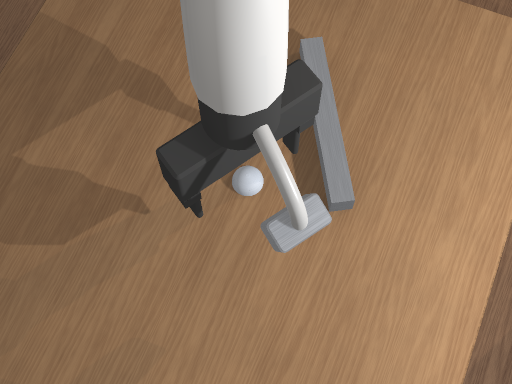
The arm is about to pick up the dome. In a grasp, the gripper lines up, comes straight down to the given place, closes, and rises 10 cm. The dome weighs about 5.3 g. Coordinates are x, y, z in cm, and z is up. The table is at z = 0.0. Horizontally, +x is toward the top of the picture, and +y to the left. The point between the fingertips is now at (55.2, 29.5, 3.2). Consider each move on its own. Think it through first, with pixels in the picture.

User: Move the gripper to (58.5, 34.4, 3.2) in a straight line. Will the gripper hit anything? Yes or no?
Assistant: Path of the gripper's tip: (243, 177) to (194, 147)
Height above the table: 3.2 cm to 3.2 cm
Nothing is in the way.
Answer: No

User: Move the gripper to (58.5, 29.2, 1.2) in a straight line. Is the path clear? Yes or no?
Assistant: Path of the gripper's tip: (243, 177) to (247, 155)
Height above the table: 3.2 cm to 1.2 cm
Nothing is in the way.
Answer: Yes
